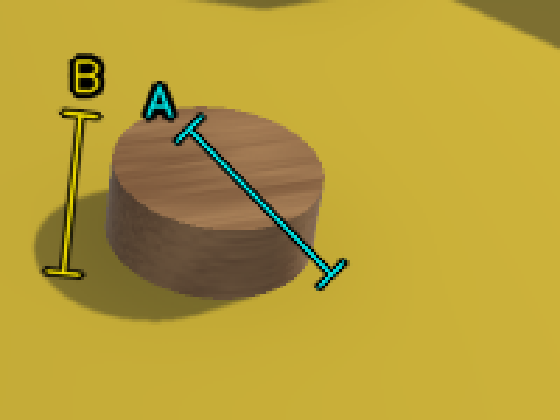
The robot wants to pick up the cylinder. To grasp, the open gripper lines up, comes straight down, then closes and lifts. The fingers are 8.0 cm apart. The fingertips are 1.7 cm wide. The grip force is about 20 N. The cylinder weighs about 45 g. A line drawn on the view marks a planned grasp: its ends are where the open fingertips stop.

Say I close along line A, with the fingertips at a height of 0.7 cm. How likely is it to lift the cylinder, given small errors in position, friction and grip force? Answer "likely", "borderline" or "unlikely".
likely
